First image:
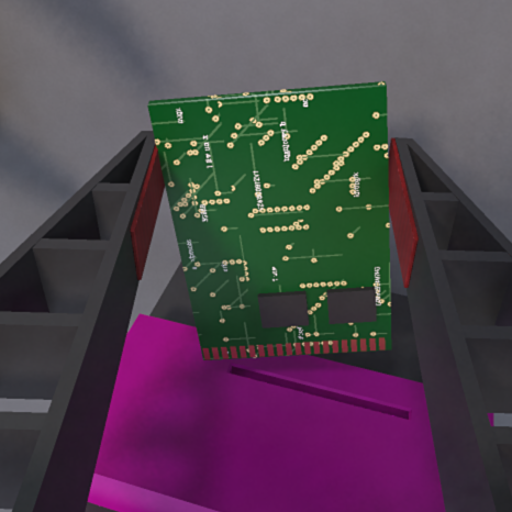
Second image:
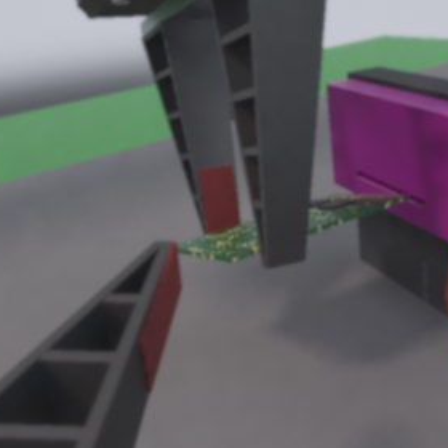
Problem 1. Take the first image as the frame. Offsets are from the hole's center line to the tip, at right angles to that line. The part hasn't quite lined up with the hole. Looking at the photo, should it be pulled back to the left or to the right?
It should be pulled back to the right.

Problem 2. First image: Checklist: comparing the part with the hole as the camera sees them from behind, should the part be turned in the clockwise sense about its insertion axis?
Yes

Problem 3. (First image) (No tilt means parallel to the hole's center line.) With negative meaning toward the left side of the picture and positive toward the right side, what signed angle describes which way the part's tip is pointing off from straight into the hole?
+8°

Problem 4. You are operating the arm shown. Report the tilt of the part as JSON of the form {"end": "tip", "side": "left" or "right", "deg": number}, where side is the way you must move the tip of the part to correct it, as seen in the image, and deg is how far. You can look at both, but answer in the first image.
{"end": "tip", "side": "left", "deg": 8}

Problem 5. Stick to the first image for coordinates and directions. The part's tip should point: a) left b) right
a
